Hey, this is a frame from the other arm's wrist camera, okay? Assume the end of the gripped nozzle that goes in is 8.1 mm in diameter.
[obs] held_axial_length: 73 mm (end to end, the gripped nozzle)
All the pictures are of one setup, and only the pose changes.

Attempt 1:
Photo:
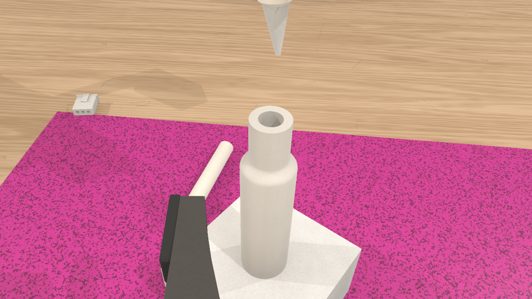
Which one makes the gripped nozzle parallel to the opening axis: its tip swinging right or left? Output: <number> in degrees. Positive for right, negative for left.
-5

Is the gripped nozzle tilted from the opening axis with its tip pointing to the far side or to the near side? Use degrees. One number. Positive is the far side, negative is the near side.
-4
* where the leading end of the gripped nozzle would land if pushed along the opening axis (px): [274, 110]

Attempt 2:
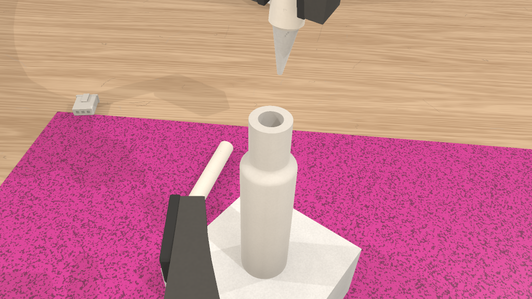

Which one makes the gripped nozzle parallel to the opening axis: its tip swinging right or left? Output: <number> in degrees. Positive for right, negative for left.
3

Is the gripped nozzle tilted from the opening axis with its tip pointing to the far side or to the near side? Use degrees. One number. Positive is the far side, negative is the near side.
-2
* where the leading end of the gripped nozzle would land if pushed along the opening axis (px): [277, 111]

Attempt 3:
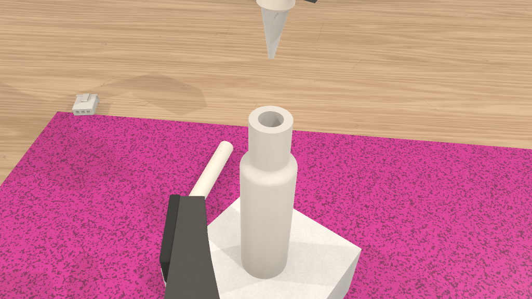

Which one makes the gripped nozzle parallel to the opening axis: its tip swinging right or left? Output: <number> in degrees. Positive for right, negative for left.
2

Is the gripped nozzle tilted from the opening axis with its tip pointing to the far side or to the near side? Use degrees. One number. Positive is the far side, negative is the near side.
1
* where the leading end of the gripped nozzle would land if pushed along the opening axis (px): [268, 116]
